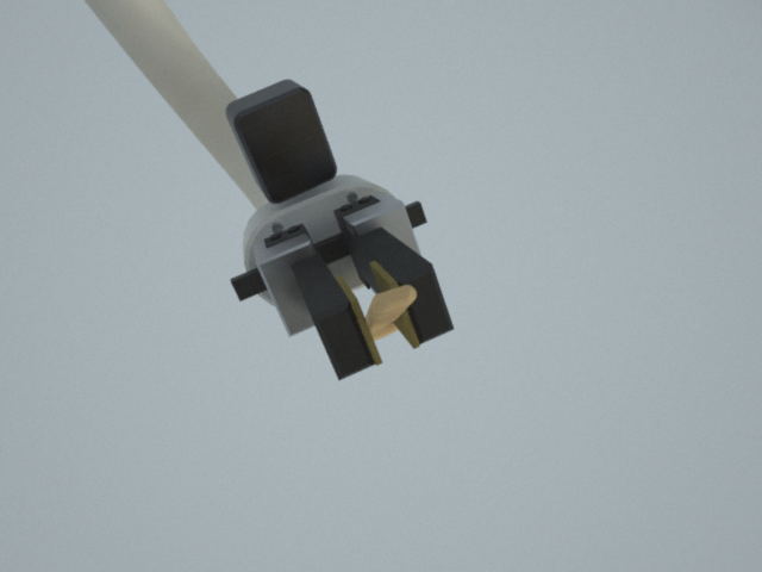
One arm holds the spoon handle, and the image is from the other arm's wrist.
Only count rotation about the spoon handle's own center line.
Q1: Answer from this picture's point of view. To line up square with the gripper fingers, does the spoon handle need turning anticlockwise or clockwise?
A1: Anticlockwise

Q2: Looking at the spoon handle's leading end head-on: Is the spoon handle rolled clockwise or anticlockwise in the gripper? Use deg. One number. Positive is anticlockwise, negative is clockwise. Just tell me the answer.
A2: -5

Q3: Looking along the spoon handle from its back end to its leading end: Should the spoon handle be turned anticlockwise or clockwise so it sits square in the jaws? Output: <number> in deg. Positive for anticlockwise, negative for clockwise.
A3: -5

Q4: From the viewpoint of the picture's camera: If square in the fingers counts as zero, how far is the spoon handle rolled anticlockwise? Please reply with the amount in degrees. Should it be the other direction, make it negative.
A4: -5
